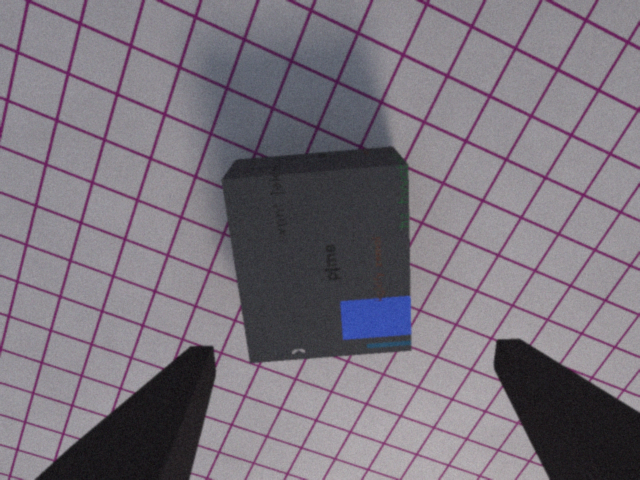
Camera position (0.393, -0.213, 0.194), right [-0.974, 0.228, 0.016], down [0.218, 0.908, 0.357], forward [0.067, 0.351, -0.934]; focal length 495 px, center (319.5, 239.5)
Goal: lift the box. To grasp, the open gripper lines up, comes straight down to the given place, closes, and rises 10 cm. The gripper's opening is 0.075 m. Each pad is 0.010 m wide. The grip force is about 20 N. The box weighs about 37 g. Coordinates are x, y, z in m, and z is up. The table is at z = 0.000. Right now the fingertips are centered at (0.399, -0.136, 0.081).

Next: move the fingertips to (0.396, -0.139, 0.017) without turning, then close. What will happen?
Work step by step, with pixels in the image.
Open fingertips: (251, 253) and (445, 249)
Their height above the table: 0.017 m
Way in: a finger hits the box at (237, 279).
Answer: A finger hits the box on the way in.
